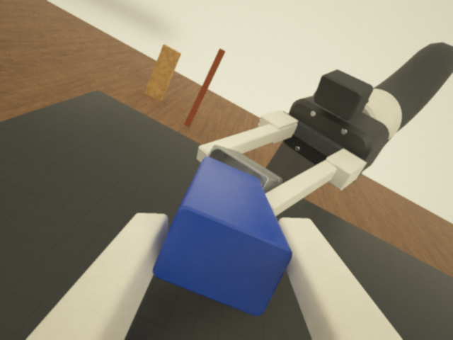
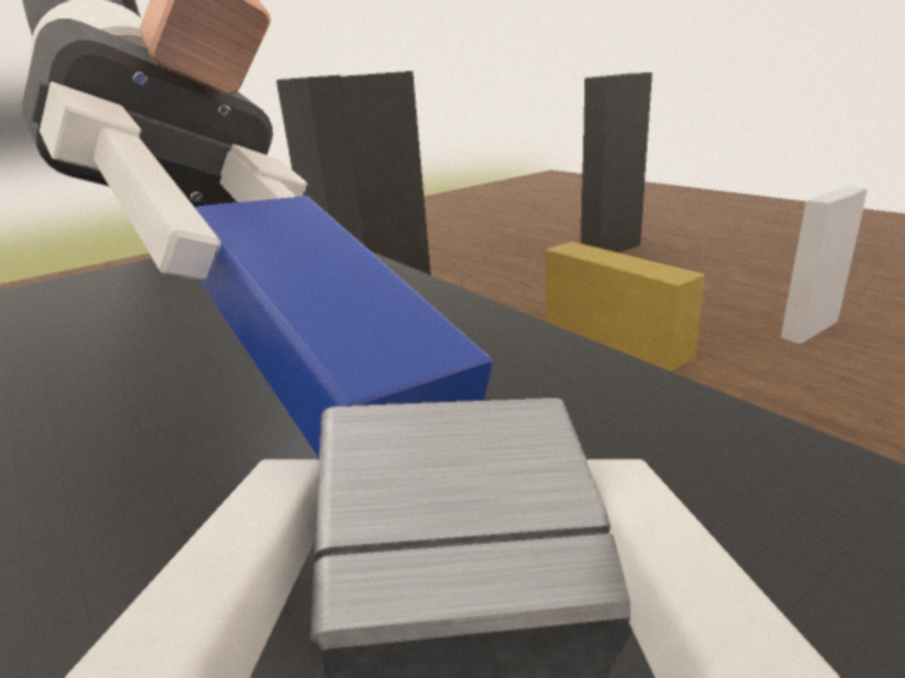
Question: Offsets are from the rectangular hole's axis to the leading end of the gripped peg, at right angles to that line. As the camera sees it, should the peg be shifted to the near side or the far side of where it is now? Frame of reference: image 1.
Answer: the far side

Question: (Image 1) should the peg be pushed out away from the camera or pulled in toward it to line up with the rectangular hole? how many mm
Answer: pushed out away from the camera, 2.4 mm

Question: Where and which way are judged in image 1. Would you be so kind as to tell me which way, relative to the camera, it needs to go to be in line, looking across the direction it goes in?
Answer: Away from the camera

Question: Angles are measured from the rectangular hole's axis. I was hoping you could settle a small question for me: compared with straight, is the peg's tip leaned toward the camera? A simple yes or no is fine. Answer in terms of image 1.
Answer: No

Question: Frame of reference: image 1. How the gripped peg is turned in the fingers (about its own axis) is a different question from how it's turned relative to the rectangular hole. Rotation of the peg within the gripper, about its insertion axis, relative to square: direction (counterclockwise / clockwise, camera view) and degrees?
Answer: clockwise, 21.8°

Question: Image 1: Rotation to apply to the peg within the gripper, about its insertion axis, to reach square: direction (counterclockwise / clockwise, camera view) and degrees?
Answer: counterclockwise, 21.8°

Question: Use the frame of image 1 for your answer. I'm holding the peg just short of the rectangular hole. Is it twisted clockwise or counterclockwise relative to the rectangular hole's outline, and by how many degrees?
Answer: Counterclockwise, 5.3 degrees.

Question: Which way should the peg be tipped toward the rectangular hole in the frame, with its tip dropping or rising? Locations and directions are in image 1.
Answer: dropping

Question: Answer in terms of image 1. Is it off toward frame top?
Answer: No
